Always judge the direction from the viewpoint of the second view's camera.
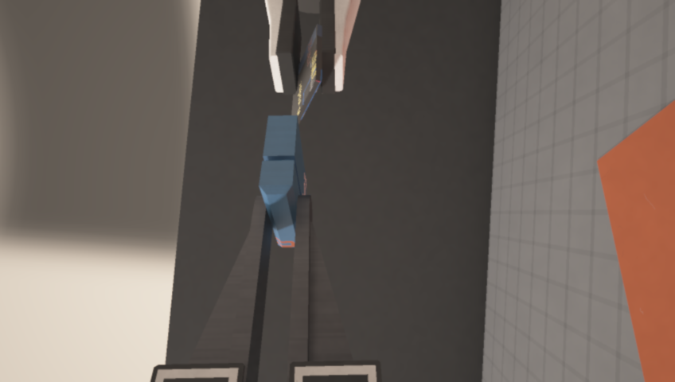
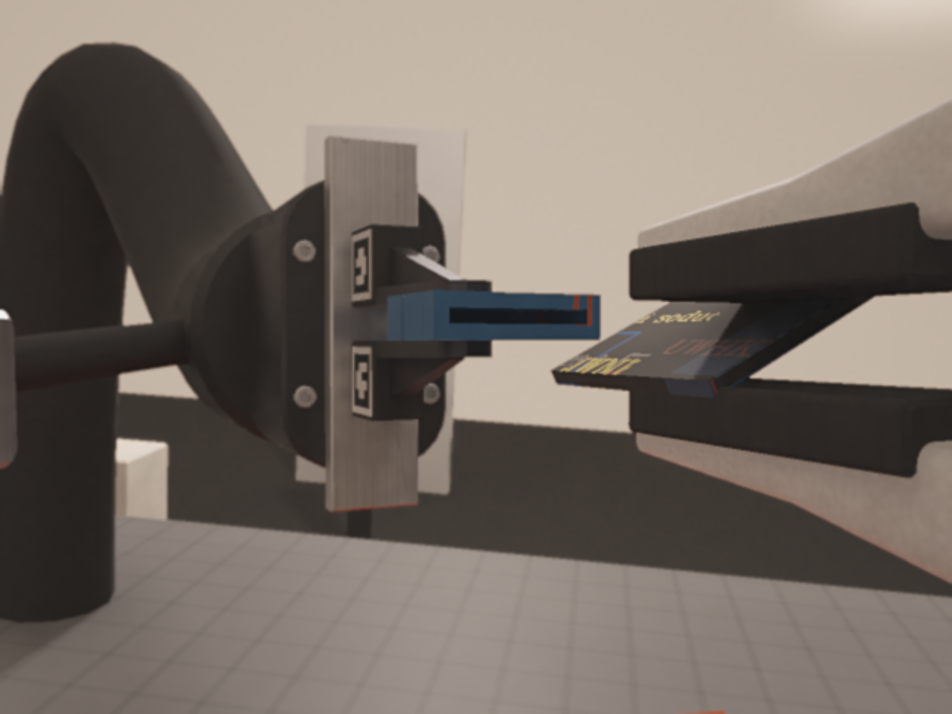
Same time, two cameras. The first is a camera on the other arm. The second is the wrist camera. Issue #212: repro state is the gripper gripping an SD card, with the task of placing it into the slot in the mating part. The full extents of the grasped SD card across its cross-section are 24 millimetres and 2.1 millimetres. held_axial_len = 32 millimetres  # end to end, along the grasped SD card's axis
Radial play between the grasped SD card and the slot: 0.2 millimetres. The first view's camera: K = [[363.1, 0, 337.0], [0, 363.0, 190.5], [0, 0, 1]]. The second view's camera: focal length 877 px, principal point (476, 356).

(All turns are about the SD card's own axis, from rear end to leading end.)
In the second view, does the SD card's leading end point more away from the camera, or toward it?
away
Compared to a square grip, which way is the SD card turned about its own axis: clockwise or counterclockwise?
counterclockwise
